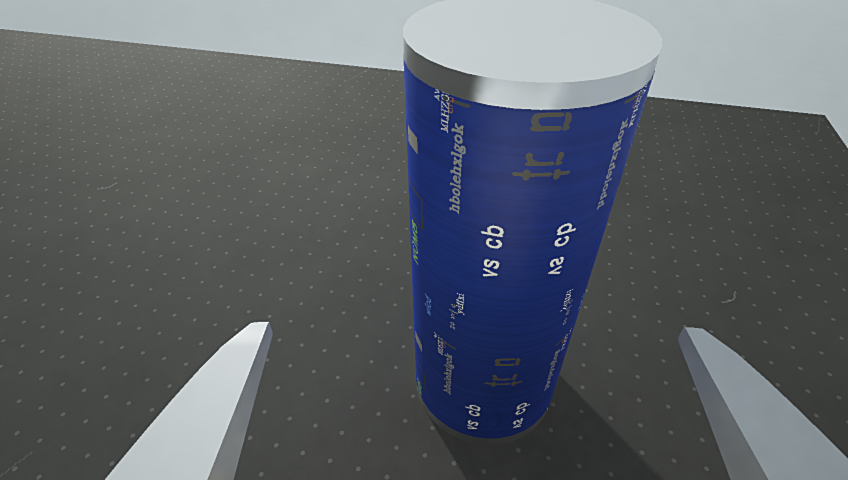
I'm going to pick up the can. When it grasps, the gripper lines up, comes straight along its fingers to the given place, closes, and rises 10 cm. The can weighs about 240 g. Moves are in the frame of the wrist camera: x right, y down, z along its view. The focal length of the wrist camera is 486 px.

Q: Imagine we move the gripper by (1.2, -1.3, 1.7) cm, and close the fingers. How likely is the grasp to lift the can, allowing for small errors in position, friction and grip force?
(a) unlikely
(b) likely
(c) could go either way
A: b

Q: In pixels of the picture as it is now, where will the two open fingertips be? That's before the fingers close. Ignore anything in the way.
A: (328, 272) and (691, 276)
